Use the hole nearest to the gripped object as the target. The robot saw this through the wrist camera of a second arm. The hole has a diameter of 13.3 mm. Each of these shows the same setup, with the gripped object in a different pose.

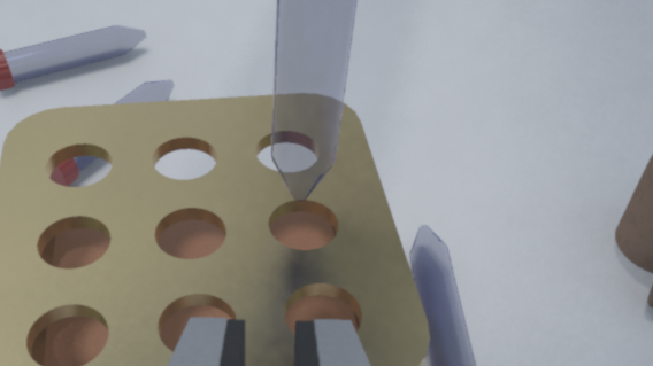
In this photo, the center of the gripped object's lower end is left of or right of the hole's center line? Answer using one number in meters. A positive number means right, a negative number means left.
-0.0011
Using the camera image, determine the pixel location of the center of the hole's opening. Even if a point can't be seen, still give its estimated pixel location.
(303, 224)
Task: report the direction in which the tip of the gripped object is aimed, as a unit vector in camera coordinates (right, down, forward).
[-0.02, 0.59, 0.80]

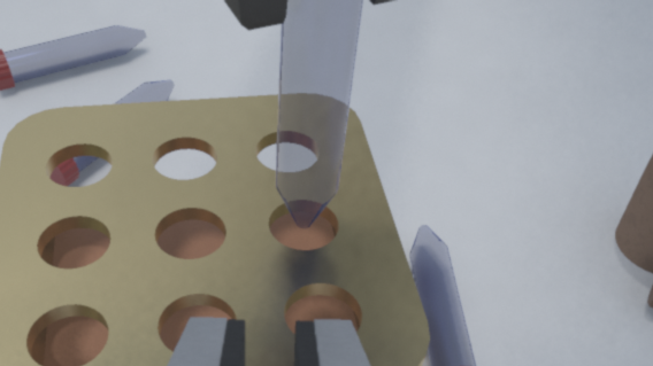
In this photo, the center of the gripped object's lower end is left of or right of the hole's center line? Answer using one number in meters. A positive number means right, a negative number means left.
0.0000
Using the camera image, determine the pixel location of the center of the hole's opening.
(303, 224)
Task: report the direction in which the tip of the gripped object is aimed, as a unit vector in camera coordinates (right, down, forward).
[-0.02, 0.63, 0.78]
